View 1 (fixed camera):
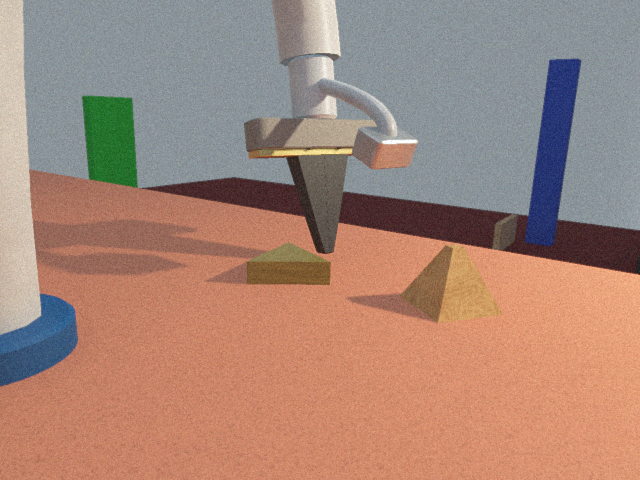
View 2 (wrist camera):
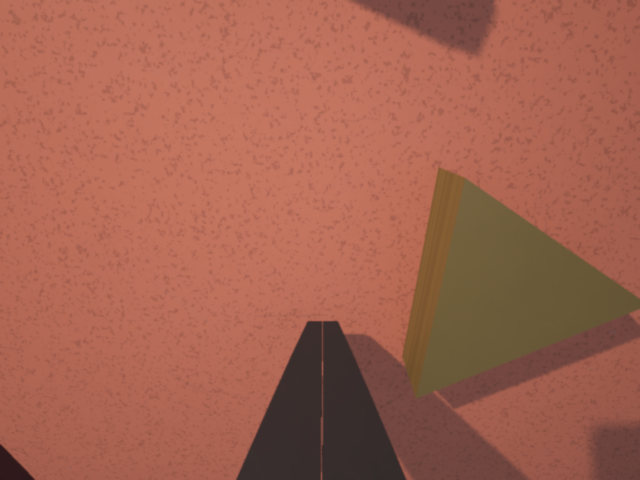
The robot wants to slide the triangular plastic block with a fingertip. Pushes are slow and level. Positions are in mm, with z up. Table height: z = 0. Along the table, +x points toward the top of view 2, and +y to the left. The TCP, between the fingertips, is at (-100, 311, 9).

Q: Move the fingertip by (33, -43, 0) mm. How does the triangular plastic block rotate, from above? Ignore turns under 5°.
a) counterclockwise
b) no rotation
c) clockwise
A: c
